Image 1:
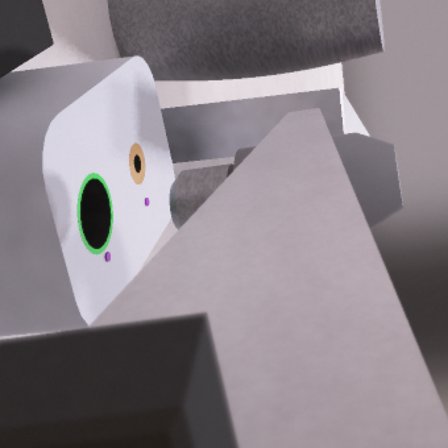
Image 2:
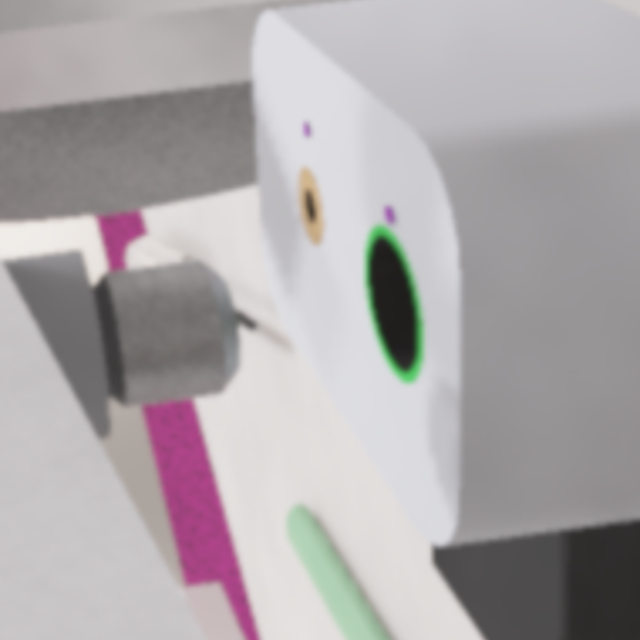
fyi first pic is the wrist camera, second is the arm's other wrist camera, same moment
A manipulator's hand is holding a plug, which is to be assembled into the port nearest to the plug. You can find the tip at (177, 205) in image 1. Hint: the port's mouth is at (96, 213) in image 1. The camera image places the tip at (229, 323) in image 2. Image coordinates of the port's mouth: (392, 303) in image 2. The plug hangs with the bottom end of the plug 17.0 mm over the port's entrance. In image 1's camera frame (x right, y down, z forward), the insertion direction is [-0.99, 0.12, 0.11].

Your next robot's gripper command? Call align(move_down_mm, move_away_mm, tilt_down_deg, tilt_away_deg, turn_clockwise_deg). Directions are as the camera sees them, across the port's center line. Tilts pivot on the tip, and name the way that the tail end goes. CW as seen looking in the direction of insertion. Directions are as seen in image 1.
align(-0.2, 0.0, 2, -1, 0)
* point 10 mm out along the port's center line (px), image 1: (143, 208)
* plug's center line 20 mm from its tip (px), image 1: (275, 192)
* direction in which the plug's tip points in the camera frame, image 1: [-0.99, 0.15, 0.09]
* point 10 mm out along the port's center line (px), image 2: (297, 315)
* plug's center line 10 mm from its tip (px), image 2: (132, 336)
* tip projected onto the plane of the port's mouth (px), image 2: (392, 302)
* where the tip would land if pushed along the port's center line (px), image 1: (96, 214)
